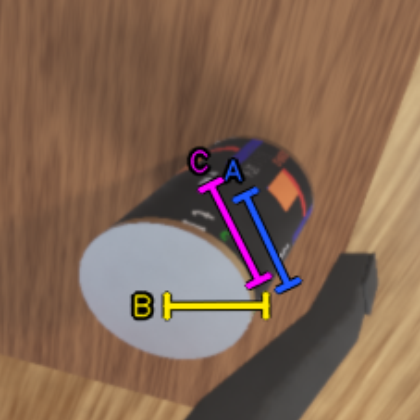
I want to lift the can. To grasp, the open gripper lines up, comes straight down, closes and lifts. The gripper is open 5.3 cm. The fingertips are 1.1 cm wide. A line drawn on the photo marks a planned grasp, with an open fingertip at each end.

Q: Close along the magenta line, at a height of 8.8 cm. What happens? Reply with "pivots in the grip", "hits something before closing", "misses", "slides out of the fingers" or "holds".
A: hits something before closing
